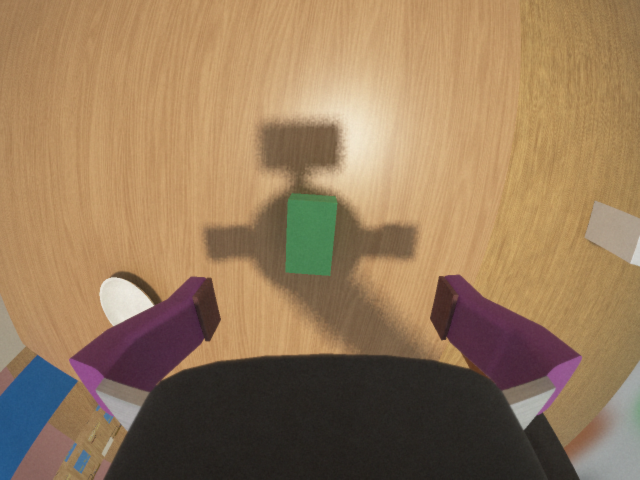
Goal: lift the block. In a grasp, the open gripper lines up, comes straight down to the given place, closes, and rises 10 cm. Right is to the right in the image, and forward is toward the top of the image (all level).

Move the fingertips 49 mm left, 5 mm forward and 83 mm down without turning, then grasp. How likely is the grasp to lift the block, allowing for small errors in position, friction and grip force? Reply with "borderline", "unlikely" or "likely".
unlikely
